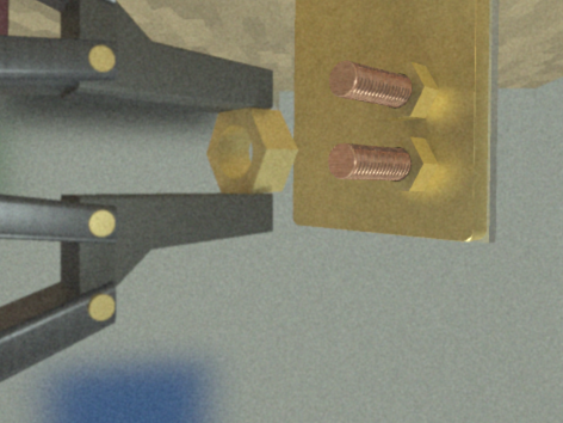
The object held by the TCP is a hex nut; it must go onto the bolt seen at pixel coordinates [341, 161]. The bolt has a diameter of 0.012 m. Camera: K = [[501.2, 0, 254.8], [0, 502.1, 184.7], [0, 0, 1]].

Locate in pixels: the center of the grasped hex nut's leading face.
(266, 152)
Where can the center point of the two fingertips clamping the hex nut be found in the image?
(255, 152)
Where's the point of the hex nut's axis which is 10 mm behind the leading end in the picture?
(234, 151)
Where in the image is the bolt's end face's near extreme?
(355, 162)
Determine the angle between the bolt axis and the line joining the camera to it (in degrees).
40
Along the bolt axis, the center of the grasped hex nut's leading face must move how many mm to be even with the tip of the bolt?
43.8 mm
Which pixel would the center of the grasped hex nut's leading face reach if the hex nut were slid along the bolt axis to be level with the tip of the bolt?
(373, 159)
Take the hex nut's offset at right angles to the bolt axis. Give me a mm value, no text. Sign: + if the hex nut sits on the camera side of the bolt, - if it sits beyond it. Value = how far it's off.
12.4
